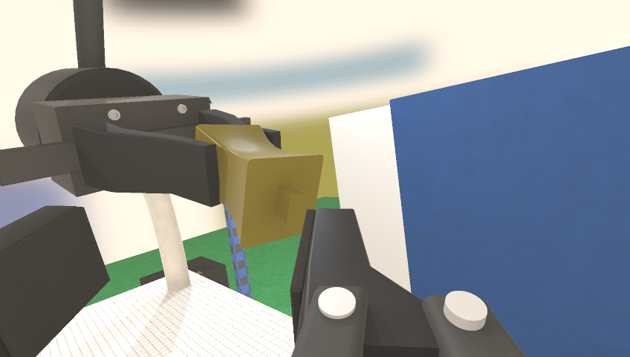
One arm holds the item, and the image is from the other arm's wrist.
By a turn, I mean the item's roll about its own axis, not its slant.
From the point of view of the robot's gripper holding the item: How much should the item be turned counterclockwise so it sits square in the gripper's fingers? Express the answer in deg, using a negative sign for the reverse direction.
-5
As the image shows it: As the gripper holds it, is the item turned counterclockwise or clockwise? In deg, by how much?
5 deg clockwise
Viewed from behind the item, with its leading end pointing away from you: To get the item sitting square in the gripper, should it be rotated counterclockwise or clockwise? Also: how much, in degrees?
5 deg clockwise
